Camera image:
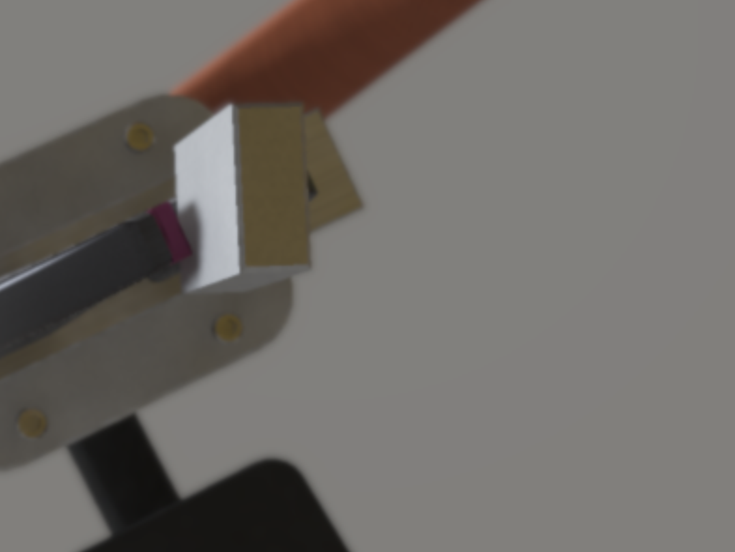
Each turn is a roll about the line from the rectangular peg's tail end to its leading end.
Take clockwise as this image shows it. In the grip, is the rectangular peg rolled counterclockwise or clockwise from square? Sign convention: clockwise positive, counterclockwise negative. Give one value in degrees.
23

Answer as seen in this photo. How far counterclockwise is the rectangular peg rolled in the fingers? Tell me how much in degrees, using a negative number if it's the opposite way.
-23
